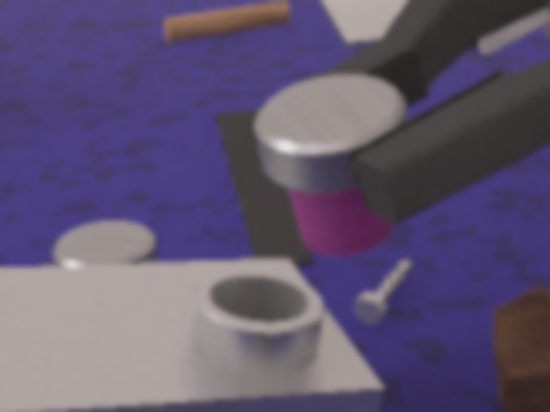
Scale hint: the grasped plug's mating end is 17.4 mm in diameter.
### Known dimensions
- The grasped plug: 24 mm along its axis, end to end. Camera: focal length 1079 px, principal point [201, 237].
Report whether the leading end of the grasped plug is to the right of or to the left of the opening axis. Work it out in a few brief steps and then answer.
Leading end at [347, 227], opening at [259, 298]
Gap along the axis ≈ 12.9 mm
Pushed straight in, it lands at [337, 293]
Its miss has a component of 76.6 px to the right
Scale that way ≈ 5.68 px/mm
Offset = 76.6 / 5.68 = 13.5 mm
=> Right
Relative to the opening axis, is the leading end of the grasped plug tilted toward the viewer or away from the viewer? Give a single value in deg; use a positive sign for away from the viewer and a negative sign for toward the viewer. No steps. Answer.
+13
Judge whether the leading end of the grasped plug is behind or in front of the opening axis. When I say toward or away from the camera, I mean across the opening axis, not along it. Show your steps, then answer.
Leading end at [347, 227], opening at [259, 298]
Gap along the axis ≈ 12.9 mm
Pushed straight in, it lands at [337, 293]
Its miss has a component of 15.2 px away from the viewer
Scale that way ≈ 2.52 px/mm
Offset = 15.2 / 2.52 = 6.0 mm
=> Behind
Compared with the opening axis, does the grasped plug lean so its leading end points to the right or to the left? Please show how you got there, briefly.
Leading end at [347, 227]
20 mm back along its center line: [331, 129]
If it were straight, that would be at [363, 118]
The difference has a component of 31.1 px to the left
At about 6.1 px/mm, that's 31.1 / 6.1 = 5.1 mm
Its tail end leans asin(5.1 / 20) = 15° that way, so its leading end points to the right
=> Right
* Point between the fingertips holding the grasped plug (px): [319, 162]
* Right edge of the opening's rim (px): [309, 305]
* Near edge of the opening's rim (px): [254, 321]
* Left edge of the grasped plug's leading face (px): [301, 231]
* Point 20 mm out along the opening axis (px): [271, 192]
